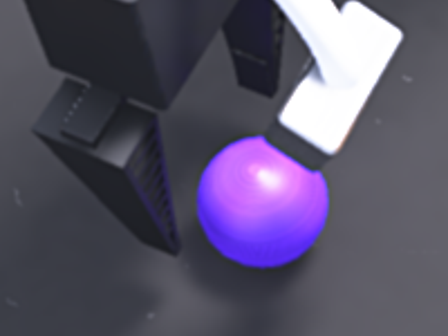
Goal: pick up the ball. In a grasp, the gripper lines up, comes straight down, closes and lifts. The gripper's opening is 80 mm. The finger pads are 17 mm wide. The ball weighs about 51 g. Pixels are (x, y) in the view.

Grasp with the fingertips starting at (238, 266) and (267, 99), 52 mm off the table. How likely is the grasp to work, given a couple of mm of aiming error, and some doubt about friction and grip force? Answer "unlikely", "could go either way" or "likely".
unlikely
